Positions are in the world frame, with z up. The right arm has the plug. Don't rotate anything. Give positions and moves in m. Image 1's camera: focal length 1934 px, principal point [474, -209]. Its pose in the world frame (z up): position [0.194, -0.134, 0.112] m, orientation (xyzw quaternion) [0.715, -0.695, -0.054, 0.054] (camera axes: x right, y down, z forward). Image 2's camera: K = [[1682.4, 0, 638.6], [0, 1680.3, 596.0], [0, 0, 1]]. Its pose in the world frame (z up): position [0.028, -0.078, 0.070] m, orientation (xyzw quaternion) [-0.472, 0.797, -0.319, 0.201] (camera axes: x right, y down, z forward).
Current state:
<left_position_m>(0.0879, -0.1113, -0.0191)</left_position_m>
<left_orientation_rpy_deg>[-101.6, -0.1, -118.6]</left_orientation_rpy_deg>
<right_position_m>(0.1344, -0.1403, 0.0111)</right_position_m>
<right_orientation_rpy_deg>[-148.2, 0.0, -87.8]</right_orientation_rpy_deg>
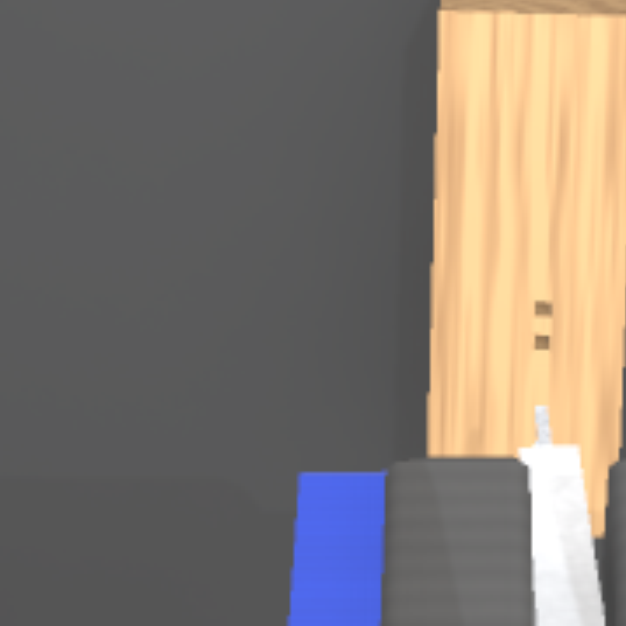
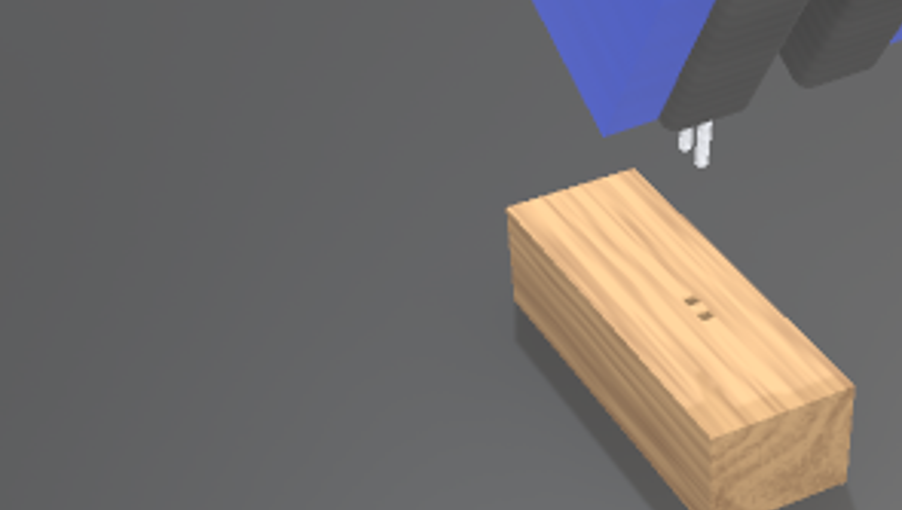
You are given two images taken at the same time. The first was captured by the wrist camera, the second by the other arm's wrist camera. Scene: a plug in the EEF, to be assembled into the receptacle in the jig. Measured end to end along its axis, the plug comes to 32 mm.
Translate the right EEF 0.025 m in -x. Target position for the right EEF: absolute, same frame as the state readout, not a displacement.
(0.1094, -0.1403, 0.0111)
